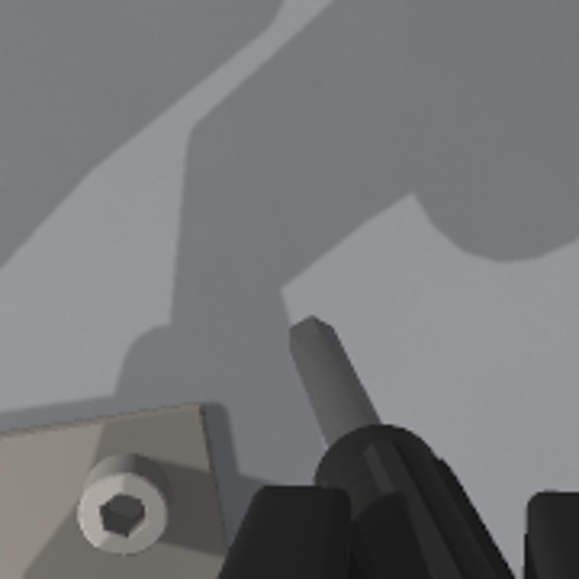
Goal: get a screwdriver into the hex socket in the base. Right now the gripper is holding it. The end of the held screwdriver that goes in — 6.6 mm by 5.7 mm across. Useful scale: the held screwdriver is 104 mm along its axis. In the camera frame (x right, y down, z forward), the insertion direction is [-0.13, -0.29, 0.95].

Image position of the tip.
(311, 338)
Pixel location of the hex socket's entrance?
(123, 515)
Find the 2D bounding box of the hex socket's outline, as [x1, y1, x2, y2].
[100, 494, 146, 537]
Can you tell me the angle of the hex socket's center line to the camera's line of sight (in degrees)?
23
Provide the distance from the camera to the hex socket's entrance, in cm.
26.2 cm
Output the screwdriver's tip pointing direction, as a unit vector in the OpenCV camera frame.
[-0.23, -0.28, 0.93]
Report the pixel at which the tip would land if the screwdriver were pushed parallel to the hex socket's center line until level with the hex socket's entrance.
(307, 298)
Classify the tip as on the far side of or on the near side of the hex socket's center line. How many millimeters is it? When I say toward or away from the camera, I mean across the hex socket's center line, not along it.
35.8 mm to the near side
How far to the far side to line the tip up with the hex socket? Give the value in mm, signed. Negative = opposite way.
+35.8
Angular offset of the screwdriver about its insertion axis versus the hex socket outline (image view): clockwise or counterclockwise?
clockwise
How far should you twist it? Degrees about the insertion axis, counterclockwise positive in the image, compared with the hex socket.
+9
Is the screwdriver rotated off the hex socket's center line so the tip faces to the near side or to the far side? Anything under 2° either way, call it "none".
none
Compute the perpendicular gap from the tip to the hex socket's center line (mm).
42.9
